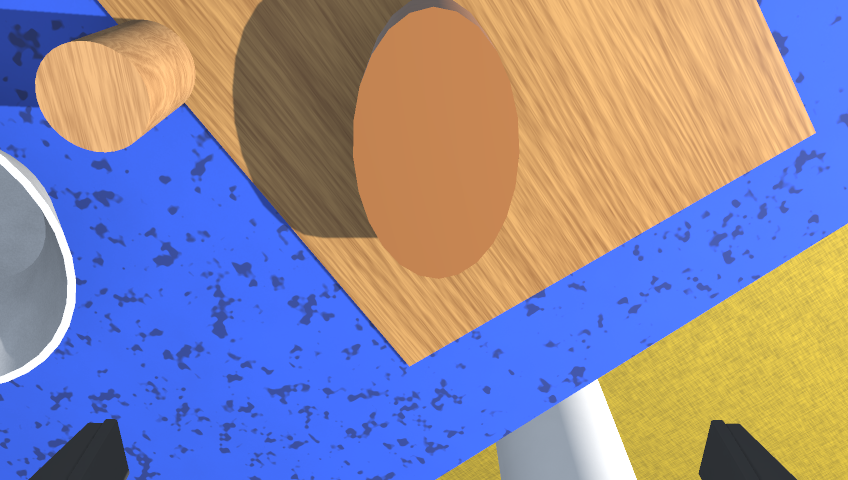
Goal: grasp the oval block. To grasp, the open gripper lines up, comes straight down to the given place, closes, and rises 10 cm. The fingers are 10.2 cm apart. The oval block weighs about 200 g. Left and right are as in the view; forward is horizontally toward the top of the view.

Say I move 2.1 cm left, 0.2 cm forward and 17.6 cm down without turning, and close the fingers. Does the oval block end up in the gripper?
No

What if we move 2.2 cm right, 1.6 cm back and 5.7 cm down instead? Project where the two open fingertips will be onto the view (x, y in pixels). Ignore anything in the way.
(305, 339) and (693, 340)
